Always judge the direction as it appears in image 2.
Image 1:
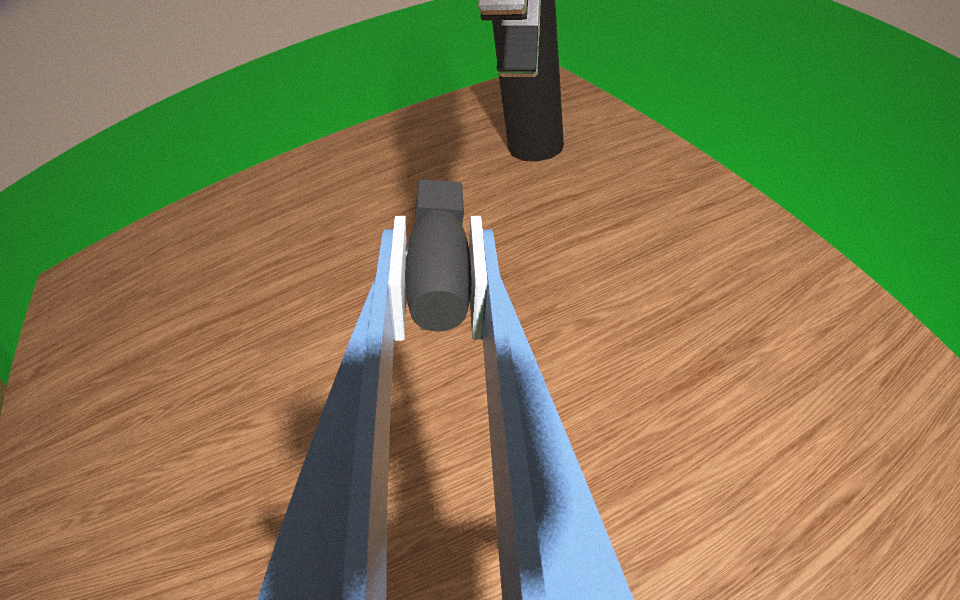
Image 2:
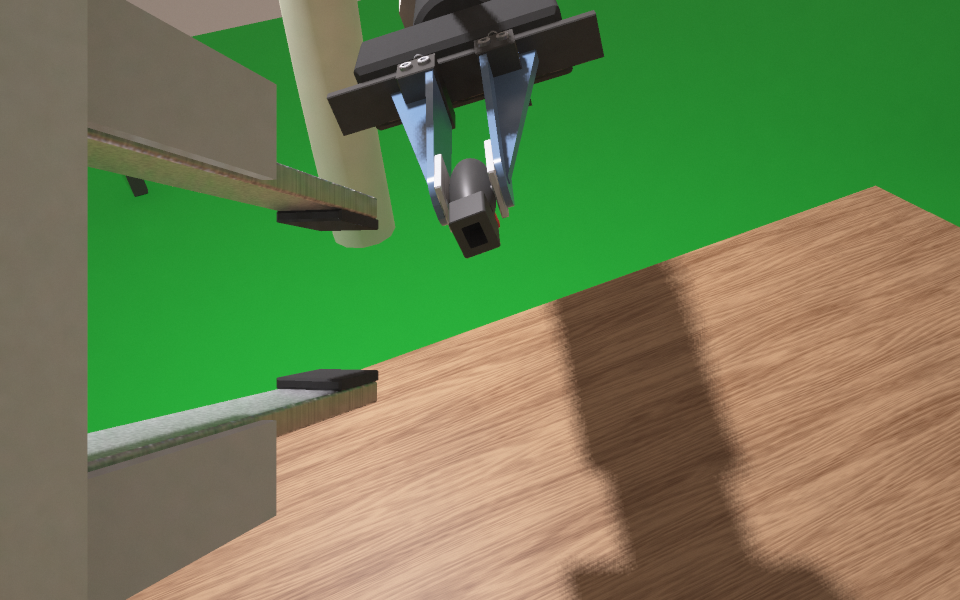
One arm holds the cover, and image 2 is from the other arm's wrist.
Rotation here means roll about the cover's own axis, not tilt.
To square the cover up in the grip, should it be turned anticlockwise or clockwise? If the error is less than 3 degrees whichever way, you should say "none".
clockwise
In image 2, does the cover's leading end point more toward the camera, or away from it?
toward
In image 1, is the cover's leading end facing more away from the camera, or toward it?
away
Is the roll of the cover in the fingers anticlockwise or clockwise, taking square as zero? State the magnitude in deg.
anticlockwise, 5 degrees
